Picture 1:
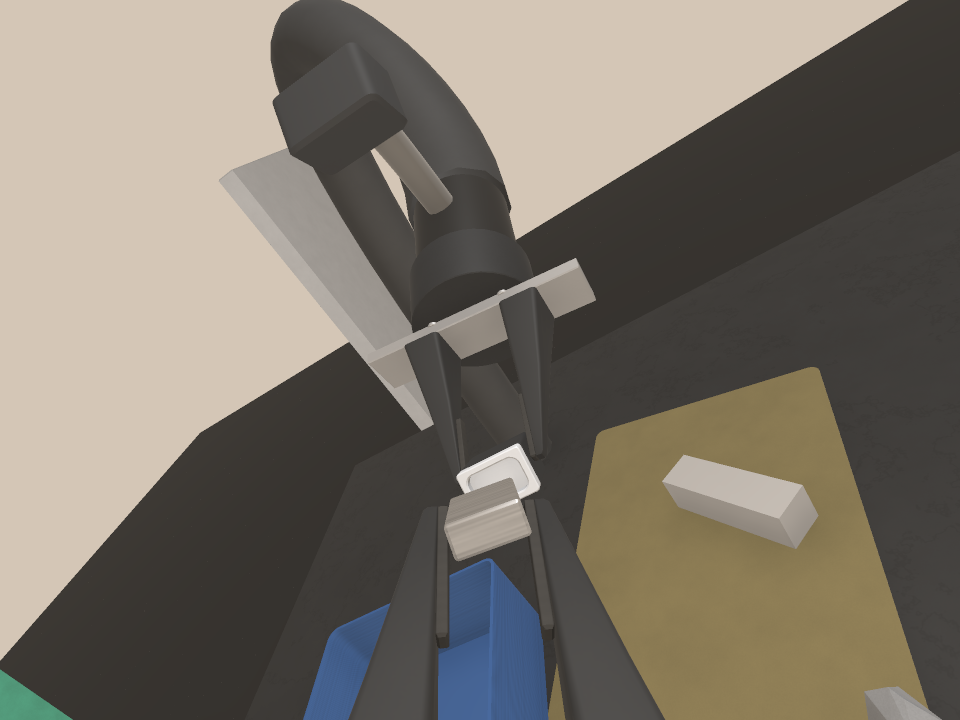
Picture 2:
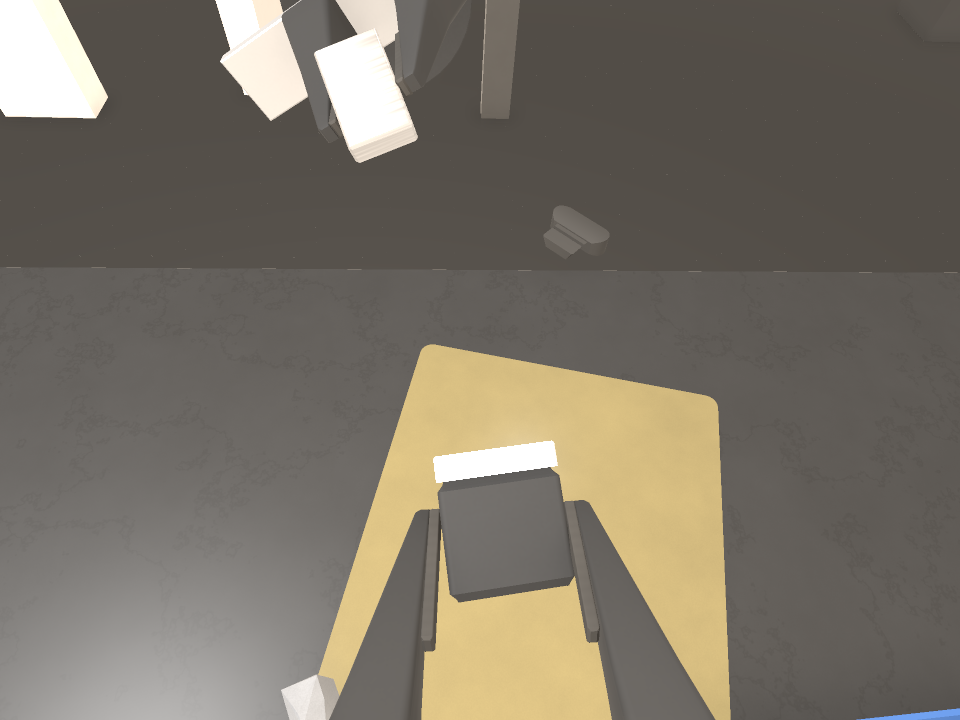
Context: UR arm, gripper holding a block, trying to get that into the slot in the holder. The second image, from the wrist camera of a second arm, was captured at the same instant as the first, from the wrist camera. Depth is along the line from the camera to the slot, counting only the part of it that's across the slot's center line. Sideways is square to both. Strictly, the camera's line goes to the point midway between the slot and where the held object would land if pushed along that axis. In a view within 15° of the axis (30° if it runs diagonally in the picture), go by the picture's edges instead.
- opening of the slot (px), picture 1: (497, 483)
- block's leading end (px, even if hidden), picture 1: (485, 502)
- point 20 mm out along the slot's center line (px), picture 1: (486, 501)
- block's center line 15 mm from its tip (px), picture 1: (486, 518)
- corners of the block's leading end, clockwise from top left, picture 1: (452, 500), (510, 479), (518, 504), (461, 525)
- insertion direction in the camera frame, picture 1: [0.19, -0.07, 0.98]
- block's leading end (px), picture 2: (384, 145)
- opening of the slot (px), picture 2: (491, 450)
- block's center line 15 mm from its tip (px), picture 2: (362, 85)
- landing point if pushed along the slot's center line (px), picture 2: (421, 458)
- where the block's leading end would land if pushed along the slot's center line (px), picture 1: (521, 440)
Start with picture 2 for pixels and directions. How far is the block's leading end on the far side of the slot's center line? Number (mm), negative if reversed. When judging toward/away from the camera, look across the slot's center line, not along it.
-9
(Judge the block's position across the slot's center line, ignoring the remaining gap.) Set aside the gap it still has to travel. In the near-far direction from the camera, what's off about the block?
It's too near the camera.
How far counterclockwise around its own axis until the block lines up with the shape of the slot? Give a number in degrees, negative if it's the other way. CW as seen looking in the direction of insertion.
8
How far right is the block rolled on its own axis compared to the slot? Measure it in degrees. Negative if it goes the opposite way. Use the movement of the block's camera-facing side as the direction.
-8
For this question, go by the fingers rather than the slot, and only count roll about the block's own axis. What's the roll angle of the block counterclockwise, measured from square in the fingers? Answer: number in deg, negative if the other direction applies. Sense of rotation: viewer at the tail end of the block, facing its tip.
16
